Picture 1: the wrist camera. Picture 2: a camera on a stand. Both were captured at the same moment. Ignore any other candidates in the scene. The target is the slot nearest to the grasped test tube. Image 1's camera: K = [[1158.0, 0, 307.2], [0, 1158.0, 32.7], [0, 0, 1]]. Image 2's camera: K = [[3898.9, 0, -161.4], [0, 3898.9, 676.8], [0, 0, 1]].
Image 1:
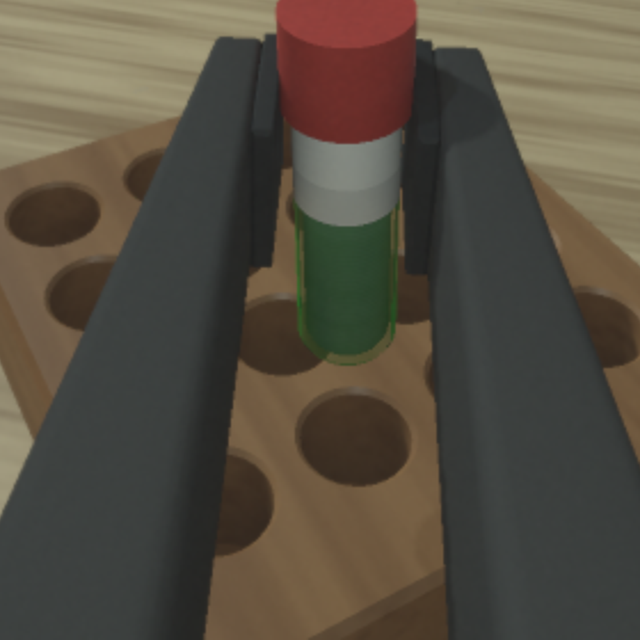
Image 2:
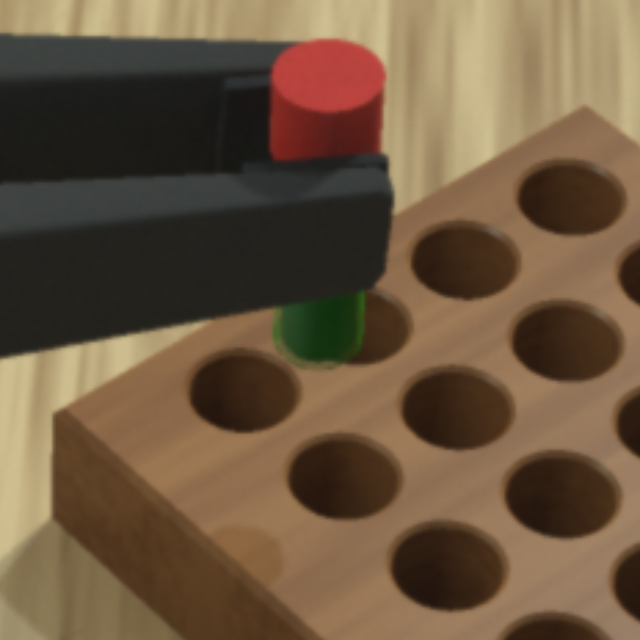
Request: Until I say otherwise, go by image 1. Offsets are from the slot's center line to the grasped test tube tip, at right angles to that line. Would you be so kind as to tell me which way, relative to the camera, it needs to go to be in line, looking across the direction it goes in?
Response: Away from the camera
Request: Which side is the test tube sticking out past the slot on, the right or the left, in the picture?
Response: left
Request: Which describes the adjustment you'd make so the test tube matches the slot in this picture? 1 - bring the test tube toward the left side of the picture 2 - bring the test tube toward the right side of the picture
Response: 2
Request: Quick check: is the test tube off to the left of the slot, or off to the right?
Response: It's off to the left.
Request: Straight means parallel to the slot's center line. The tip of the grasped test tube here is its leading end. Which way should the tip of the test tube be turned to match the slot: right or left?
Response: Left
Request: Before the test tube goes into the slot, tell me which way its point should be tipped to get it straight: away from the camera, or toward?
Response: Toward
